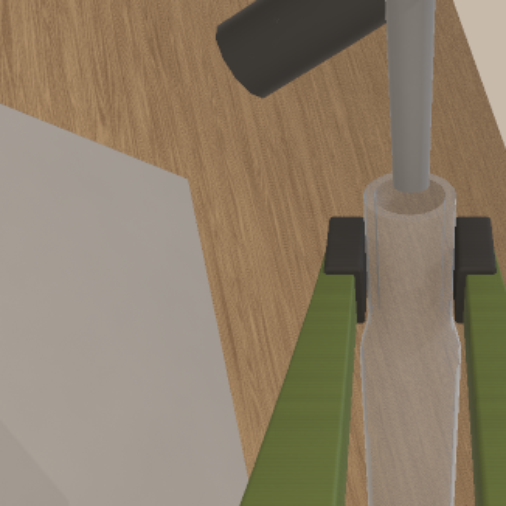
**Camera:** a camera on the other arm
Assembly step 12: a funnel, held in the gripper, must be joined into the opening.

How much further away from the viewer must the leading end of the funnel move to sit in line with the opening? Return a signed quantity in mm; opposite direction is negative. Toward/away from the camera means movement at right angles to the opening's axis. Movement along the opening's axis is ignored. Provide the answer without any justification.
-0.2
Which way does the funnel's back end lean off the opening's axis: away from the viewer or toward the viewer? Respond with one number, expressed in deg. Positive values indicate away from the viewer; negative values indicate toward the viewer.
+6
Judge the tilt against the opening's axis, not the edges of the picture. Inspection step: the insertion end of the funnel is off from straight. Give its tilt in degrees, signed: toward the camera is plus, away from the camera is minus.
6°
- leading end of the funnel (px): (410, 184)
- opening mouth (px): (409, 194)
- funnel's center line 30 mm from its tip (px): (410, 15)
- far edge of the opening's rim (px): (409, 176)
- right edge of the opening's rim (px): (445, 194)
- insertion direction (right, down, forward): [0.00, 0.80, 0.60]
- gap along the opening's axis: 2.0 mm
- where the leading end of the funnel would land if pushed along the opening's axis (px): (411, 194)
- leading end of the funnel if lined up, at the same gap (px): (409, 185)
